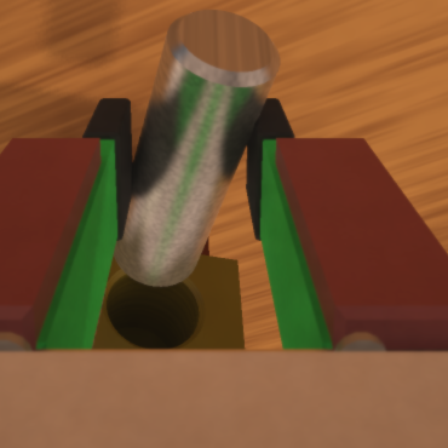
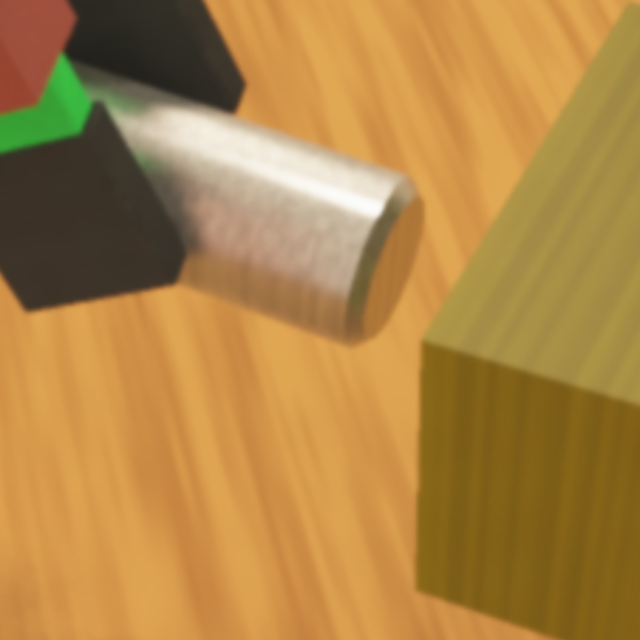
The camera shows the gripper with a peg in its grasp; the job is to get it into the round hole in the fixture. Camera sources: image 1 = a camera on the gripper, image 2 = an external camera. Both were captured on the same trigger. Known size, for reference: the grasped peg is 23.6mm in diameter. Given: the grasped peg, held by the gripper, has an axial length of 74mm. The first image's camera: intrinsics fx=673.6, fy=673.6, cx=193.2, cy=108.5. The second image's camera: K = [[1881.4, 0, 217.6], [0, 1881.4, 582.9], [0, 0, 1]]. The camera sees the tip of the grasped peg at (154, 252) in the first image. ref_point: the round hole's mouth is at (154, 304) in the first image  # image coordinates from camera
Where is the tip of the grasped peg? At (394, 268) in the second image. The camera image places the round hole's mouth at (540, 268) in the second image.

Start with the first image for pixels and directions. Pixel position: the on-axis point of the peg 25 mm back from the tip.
(173, 194)
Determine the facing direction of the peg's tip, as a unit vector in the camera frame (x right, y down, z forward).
[-0.23, 0.71, 0.66]
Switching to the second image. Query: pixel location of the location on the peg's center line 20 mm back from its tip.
(257, 219)
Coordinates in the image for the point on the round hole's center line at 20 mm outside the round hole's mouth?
(396, 228)
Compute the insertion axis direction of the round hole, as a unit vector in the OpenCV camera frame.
[0.89, 0.32, -0.33]
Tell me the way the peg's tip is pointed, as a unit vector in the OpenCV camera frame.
[0.89, 0.37, -0.26]
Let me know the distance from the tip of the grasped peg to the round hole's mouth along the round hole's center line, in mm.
18.4
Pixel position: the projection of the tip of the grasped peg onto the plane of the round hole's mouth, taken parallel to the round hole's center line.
(527, 306)
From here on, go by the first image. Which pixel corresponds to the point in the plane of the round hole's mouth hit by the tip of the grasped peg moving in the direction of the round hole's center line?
(141, 293)
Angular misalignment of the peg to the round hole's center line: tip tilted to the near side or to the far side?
Far side
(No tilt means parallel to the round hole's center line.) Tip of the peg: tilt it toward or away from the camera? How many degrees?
Toward, 5°
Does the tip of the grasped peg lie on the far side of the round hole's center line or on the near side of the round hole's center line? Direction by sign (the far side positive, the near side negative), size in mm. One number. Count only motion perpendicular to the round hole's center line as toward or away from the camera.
2.2
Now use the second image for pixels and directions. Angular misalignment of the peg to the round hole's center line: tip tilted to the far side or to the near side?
Far side
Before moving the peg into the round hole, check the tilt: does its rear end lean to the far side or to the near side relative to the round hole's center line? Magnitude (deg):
4° to the near side
